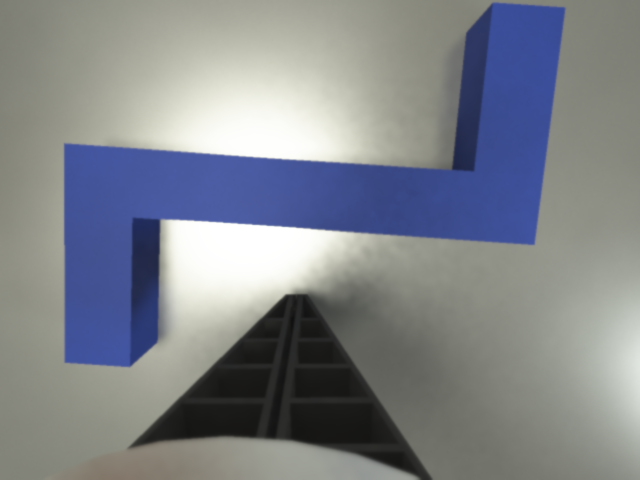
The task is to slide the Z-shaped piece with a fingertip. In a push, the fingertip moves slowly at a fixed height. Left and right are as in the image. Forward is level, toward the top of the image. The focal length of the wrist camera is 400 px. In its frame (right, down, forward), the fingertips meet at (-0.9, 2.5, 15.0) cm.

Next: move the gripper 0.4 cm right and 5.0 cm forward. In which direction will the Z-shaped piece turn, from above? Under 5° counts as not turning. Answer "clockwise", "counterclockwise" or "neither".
neither

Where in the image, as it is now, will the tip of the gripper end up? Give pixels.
(307, 171)

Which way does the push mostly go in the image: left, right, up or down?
up

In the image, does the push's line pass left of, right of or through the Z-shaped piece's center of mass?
Through it
